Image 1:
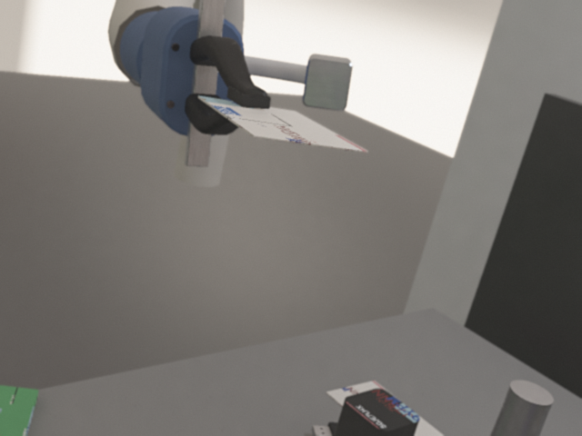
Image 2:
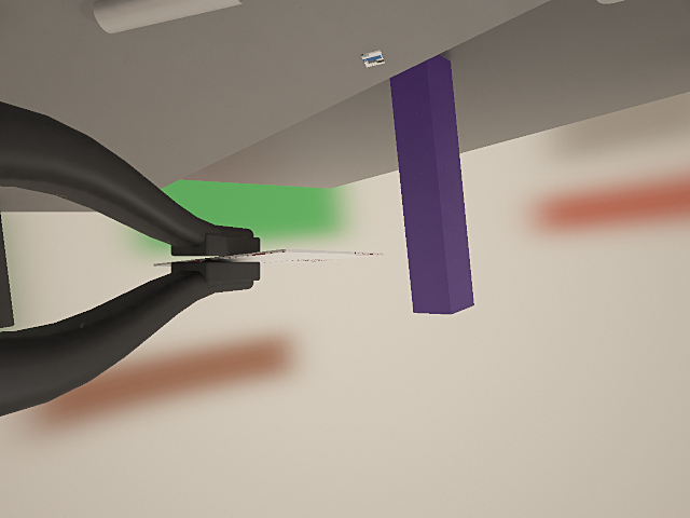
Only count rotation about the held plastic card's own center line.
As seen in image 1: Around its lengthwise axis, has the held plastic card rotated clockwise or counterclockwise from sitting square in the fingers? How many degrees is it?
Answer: Clockwise, 5°

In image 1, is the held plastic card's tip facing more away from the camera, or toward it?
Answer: Toward
